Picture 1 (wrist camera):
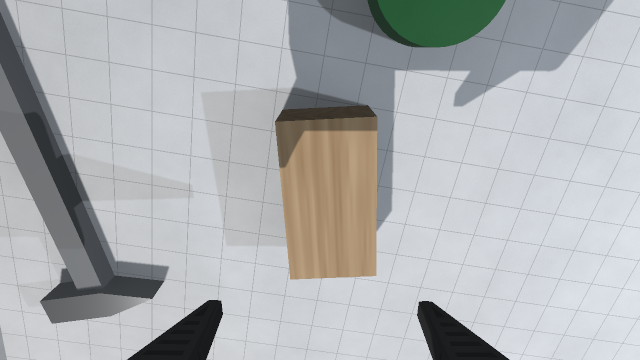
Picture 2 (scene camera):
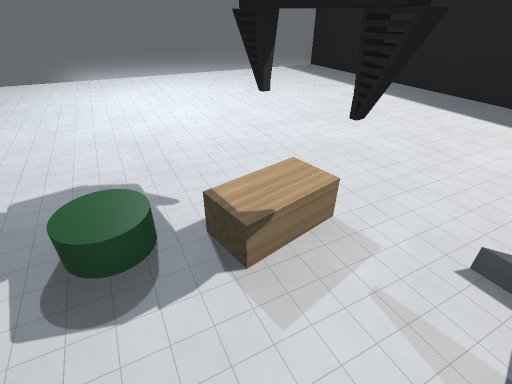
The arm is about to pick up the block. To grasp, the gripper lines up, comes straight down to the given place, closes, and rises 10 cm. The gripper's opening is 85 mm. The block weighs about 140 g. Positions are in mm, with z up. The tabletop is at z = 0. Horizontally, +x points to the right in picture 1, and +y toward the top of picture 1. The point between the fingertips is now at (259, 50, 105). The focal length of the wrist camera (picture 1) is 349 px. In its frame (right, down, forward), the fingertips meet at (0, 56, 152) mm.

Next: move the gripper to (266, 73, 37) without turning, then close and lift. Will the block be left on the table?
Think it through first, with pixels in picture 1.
Open fingertips: (259, 196) and (403, 197)
Their height above the table: 37 mm
Way in: clear.
The fingers overlap it by 3 mm from their tips.
Width at the pads: 55 mm
Once gripped, the pads press on it head-on.
Weight: about 140 g
Center of mass: (329, 192), 4 mm horizontally from the middle of where it's gripped
The pads can hold that.
Answer: No.
